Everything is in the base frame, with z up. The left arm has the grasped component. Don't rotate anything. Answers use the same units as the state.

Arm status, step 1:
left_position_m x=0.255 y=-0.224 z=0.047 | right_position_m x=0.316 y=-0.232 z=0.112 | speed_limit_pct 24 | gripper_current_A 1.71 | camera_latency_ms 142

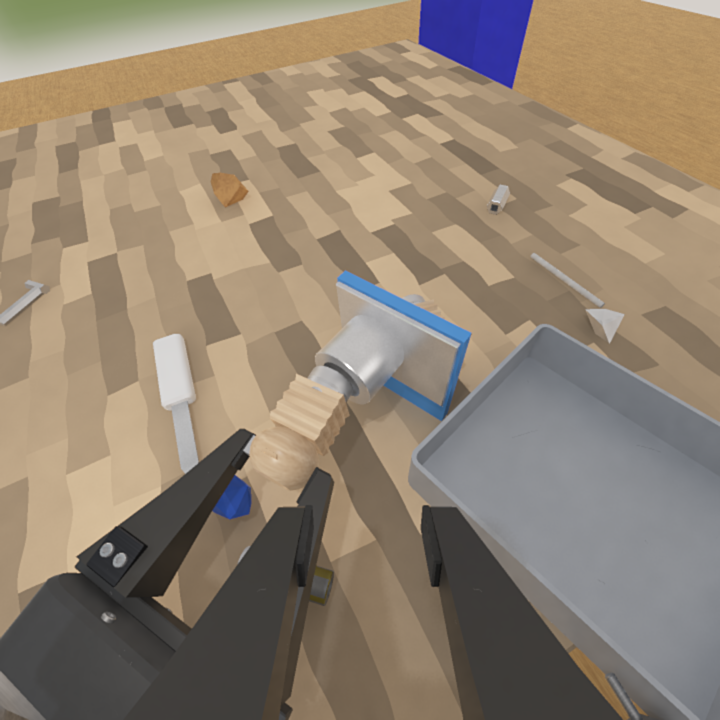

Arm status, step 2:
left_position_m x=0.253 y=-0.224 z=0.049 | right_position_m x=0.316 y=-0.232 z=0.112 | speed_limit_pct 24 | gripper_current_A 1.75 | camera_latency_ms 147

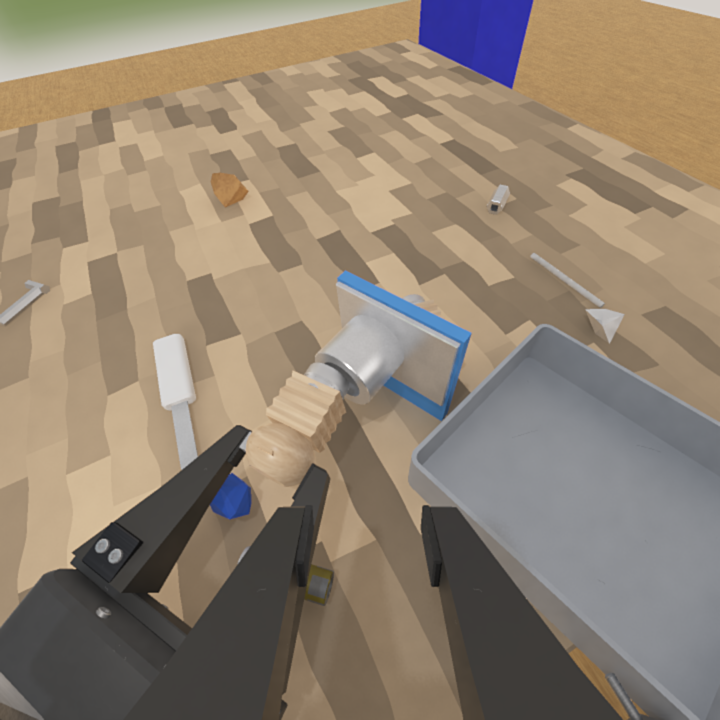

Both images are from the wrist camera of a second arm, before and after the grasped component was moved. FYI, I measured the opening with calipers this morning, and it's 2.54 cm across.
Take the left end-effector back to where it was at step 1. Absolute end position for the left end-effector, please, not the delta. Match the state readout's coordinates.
x=0.255 y=-0.224 z=0.047
